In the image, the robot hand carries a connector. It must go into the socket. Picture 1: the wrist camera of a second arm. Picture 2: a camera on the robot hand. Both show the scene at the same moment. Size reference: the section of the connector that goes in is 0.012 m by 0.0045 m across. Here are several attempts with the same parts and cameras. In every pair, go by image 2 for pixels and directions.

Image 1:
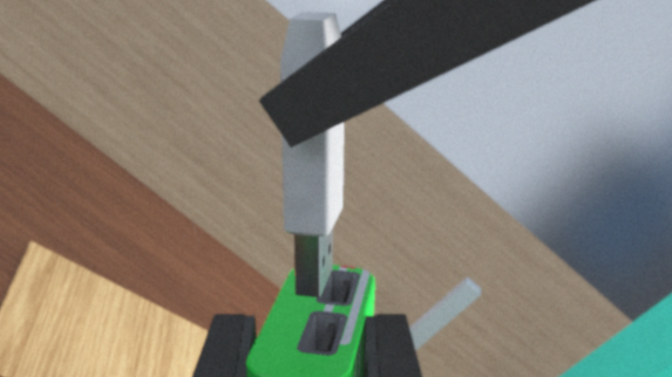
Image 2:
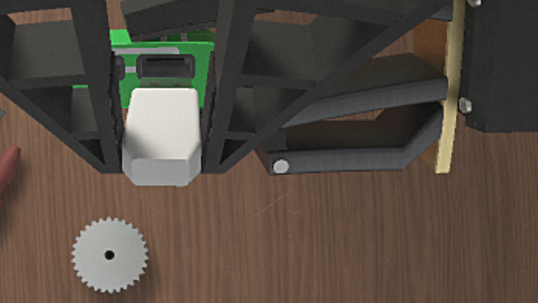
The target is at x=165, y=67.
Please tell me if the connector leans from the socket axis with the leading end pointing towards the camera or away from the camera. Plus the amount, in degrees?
Towards, 1 deg

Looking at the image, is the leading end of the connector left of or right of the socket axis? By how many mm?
0 mm

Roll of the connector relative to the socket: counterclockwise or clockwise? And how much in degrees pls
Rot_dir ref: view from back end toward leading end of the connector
Clockwise, 1 deg

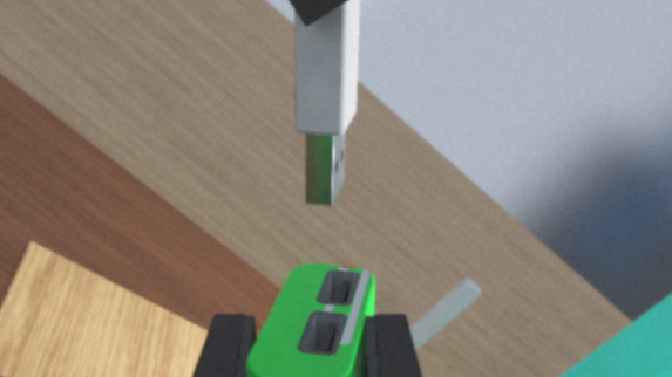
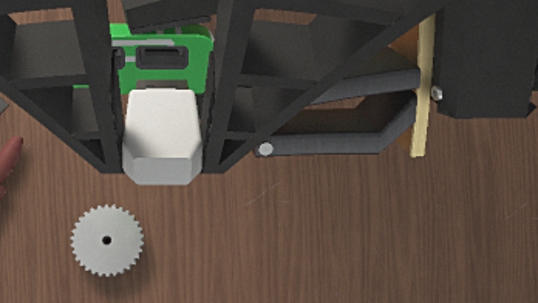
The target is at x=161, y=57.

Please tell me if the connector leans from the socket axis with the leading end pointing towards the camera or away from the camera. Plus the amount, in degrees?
0 deg

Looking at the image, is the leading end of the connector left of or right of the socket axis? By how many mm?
0 mm

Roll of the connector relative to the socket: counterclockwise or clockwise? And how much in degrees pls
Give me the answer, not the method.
0 deg

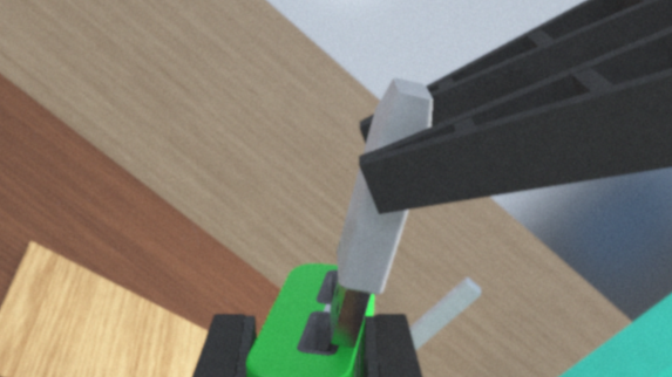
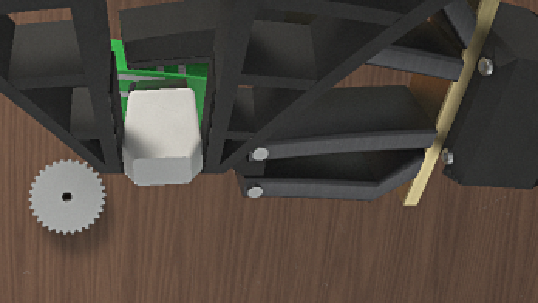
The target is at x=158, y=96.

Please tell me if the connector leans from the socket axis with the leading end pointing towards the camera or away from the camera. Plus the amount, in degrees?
Away, 12 deg

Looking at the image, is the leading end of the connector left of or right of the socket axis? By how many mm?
Right, 1 mm

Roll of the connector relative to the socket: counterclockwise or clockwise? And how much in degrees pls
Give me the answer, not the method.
Counterclockwise, 11 deg

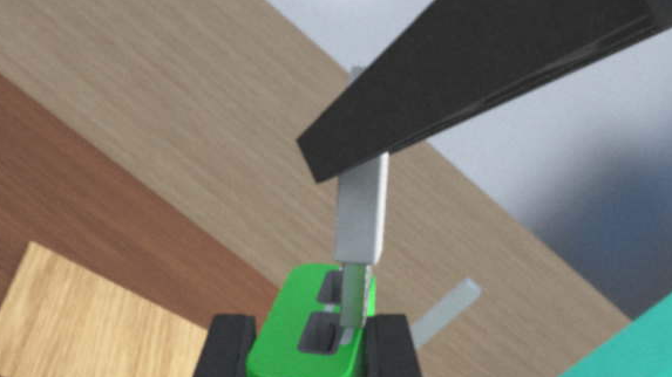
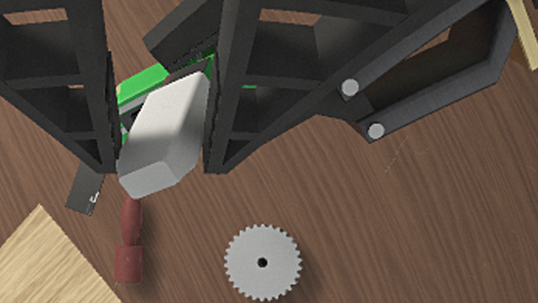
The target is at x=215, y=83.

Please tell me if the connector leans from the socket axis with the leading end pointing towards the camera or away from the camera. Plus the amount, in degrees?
Towards, 5 deg

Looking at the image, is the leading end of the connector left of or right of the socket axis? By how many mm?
Left, 5 mm

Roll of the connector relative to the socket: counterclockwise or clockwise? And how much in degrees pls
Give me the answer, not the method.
Counterclockwise, 2 deg

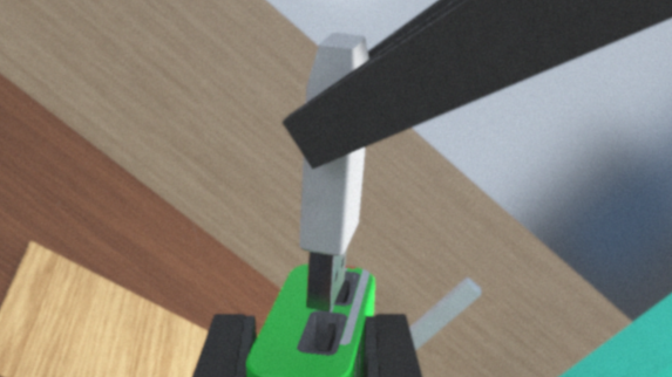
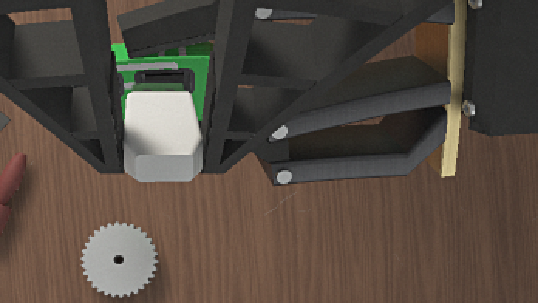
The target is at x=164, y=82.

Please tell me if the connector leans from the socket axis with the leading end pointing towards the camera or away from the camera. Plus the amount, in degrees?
Away, 3 deg

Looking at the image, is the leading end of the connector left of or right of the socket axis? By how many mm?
Left, 2 mm

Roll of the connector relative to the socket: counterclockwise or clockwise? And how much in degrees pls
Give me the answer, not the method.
Clockwise, 3 deg

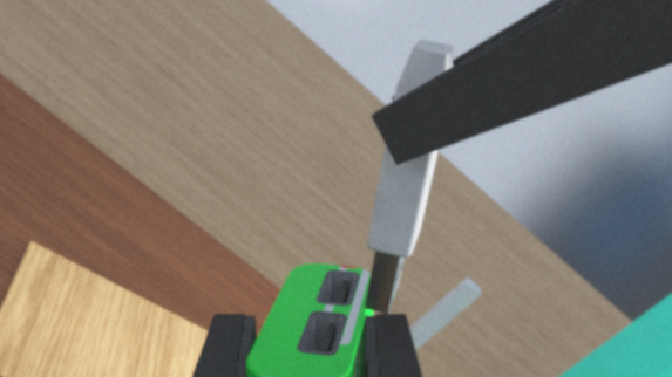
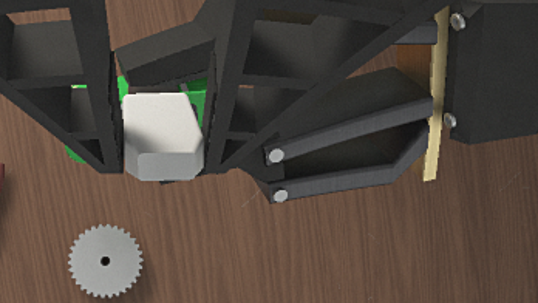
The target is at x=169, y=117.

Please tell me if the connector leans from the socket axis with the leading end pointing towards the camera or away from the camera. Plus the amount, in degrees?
Away, 7 deg

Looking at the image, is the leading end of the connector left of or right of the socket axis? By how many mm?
Left, 3 mm

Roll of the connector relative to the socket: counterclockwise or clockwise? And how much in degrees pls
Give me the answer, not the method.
Clockwise, 4 deg
